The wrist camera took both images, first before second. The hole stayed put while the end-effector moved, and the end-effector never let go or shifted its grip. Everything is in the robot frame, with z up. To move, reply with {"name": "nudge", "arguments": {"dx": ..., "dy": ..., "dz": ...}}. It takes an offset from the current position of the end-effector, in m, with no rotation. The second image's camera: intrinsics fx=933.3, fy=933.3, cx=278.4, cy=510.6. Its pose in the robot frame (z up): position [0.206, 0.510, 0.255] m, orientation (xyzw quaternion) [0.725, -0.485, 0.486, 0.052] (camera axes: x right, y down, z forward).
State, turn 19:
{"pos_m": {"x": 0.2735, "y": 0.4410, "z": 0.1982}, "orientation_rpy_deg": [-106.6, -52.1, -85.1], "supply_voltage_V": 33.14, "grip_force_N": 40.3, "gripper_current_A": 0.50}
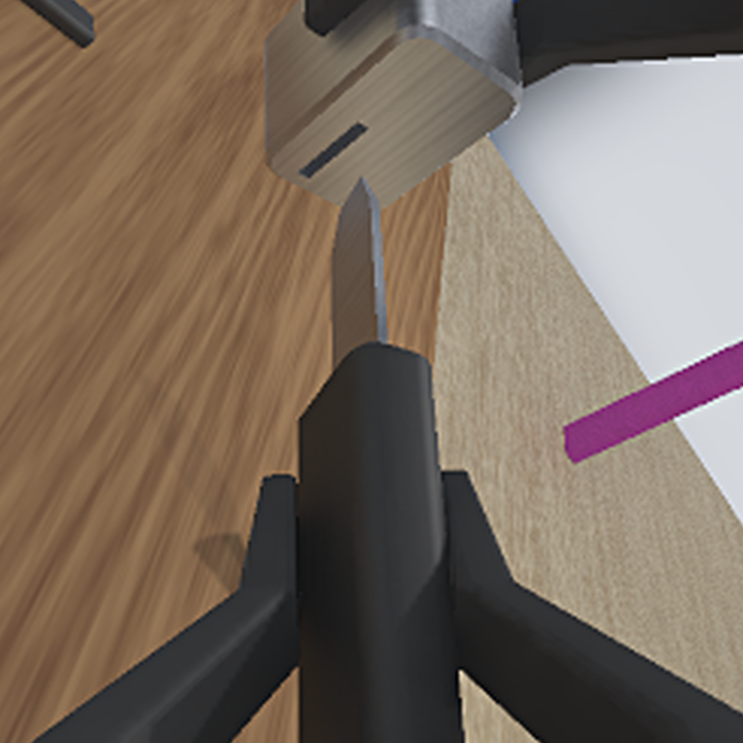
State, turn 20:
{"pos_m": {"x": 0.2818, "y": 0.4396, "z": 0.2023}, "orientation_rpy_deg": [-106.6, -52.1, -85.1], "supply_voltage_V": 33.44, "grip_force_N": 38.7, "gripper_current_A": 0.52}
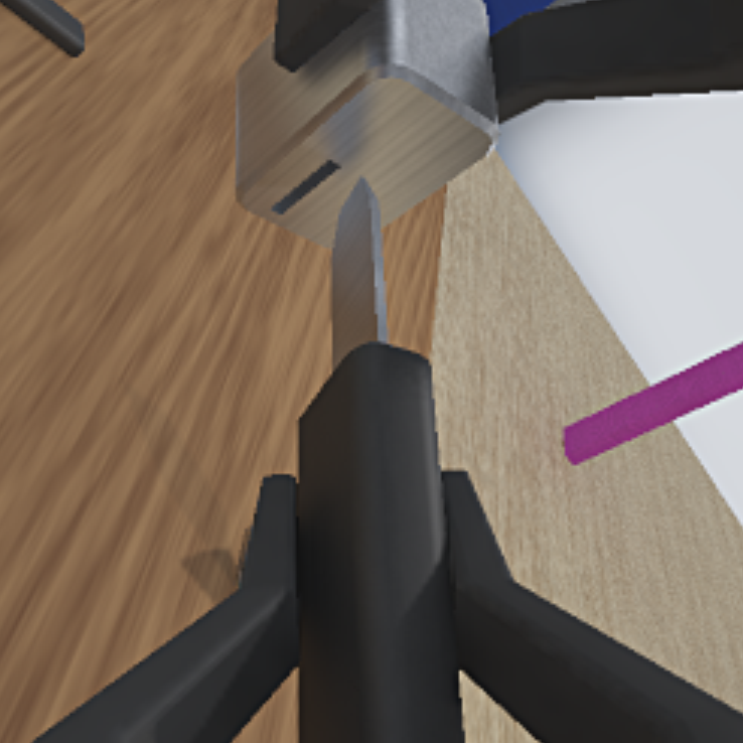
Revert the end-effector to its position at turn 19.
{"name": "nudge", "arguments": {"dx": -0.0083, "dy": 0.0014, "dz": -0.0041}}
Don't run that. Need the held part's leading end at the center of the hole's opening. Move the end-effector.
{"name": "nudge", "arguments": {"dx": 0.0028, "dy": 0.0041, "dz": -0.0060}}
